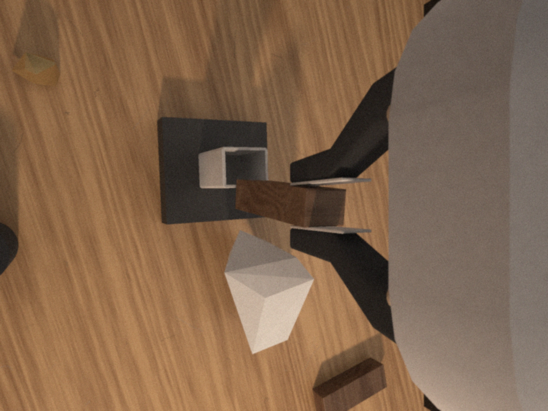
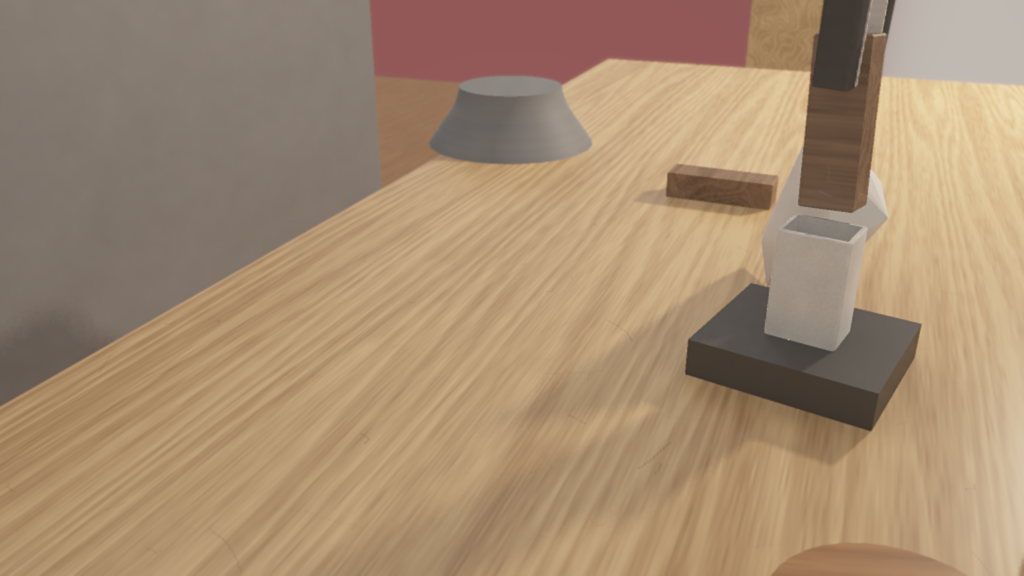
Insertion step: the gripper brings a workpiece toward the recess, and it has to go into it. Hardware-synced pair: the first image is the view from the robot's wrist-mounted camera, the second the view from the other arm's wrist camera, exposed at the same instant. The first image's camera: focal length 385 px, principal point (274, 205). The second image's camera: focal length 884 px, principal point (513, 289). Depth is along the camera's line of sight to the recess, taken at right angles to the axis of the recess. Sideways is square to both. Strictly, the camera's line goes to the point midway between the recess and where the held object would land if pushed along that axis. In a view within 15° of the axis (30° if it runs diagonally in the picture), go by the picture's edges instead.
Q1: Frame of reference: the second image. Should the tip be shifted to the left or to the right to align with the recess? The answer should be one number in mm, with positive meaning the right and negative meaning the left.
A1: -2
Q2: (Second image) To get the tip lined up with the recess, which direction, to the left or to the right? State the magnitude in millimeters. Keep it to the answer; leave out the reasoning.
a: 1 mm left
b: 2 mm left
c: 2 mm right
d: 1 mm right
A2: b
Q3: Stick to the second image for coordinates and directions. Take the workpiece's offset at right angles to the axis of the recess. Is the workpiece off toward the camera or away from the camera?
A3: away from the camera
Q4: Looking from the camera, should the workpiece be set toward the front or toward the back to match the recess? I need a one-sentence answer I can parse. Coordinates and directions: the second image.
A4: It should be set toward the front.
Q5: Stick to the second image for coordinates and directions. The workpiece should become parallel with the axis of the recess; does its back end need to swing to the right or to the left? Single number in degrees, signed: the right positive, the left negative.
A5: +2
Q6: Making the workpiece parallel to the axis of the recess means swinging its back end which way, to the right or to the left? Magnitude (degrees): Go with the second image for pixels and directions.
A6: Right, 2°
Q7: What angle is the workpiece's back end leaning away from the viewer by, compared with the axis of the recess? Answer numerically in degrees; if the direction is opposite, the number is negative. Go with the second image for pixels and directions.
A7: +5
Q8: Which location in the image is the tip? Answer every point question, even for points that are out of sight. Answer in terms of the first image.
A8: (252, 194)
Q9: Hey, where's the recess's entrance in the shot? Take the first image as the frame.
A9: (246, 167)
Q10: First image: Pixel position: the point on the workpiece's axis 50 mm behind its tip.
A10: (317, 206)
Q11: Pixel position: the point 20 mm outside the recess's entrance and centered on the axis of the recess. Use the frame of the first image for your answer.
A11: (264, 165)
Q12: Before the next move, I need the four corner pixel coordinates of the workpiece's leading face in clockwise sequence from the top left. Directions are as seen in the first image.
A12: (237, 180), (268, 181), (267, 207), (235, 207)
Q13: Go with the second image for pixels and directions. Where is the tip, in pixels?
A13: (831, 206)
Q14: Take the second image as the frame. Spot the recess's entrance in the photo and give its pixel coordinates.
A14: (822, 227)
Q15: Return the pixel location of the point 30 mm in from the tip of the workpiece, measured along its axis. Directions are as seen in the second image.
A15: (841, 115)
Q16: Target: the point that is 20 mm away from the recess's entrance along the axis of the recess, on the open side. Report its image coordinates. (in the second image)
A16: (831, 168)
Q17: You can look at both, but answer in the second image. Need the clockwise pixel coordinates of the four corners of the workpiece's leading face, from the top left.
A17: (799, 206), (813, 199), (864, 206), (851, 213)
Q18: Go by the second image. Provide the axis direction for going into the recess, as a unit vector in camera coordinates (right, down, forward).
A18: [0.00, 0.91, 0.41]
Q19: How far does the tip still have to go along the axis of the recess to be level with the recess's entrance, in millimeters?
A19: 3 mm
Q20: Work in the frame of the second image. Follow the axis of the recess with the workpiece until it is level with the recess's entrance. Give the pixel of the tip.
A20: (830, 215)
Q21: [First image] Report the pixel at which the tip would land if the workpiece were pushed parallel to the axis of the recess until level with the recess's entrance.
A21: (249, 194)
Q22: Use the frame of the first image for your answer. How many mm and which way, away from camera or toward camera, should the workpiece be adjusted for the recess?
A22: 1 mm toward the camera.
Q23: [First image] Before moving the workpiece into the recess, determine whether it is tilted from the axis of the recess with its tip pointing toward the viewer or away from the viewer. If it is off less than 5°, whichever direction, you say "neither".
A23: neither
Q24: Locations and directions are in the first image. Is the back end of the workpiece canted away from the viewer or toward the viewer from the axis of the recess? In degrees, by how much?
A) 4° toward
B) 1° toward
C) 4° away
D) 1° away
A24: C
